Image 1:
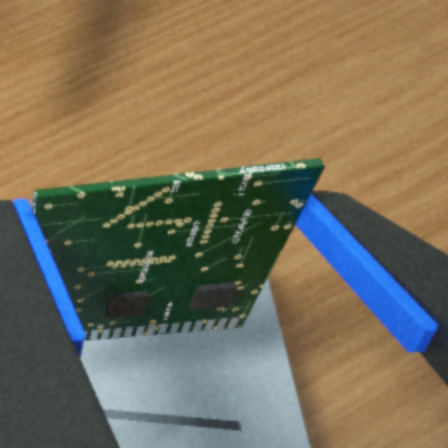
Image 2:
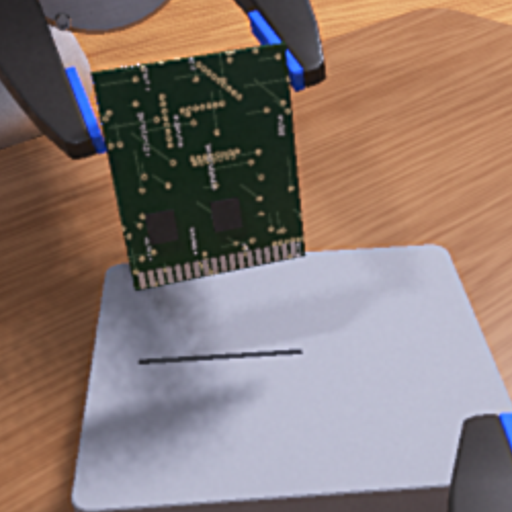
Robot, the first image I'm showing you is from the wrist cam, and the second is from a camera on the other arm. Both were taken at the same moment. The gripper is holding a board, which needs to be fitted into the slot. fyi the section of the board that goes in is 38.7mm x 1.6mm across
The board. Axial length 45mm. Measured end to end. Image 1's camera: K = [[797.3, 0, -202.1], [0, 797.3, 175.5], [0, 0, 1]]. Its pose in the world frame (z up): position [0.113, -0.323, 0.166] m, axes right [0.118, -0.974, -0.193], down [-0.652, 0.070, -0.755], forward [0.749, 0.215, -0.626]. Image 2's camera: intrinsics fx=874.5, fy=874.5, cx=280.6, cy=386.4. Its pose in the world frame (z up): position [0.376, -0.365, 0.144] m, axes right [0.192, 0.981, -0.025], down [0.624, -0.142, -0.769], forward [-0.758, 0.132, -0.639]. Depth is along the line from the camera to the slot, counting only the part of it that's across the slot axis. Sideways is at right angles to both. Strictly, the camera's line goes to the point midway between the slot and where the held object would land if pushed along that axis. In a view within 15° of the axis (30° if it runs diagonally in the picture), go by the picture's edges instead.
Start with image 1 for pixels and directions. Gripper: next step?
Swing the board's tail end 5° left and 9° away from the camera, pivoting on its lower end. Twist it 13° clockwise, as seen from its tail end. Shift the board 2.0 mm right and 1.0 mm towards the camera. Then guide it straight in.
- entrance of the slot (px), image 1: (131, 416)
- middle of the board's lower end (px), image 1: (129, 333)
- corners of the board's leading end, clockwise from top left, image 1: (20, 339), (238, 319), (241, 327), (22, 347)
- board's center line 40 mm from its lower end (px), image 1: (169, 200)
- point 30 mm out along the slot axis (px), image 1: (142, 319)
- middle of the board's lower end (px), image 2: (221, 272)
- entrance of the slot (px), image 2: (220, 356)
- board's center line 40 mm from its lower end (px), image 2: (193, 85)
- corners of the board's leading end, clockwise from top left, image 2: (134, 288), (303, 254), (305, 256), (135, 291)
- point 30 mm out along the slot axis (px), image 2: (211, 247)
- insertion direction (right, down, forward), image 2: [0.03, 0.77, 0.64]
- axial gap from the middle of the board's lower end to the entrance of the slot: 24.3 mm
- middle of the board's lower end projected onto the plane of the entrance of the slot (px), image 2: (228, 359)
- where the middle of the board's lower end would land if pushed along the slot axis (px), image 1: (121, 409)

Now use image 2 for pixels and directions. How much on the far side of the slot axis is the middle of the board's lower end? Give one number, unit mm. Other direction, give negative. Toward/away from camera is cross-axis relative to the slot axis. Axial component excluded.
-1.3
